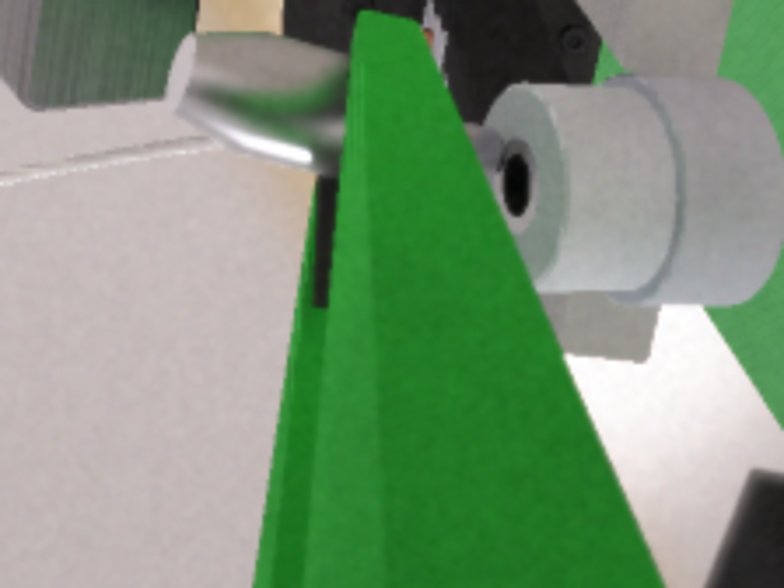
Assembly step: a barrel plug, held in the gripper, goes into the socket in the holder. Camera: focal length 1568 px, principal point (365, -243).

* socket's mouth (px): (516, 185)
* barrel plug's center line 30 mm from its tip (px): (221, 83)
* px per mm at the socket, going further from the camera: 4.7
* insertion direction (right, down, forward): [0.92, 0.12, 0.36]
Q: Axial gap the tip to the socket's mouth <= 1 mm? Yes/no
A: yes
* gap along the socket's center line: 1 mm
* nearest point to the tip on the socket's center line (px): (511, 185)
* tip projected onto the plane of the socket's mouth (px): (500, 158)
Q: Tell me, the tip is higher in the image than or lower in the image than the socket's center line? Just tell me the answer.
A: higher
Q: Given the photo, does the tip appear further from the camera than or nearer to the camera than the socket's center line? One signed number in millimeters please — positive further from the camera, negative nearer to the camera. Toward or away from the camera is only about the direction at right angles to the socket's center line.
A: 3
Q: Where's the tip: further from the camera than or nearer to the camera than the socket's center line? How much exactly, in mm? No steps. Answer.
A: further, 3 mm
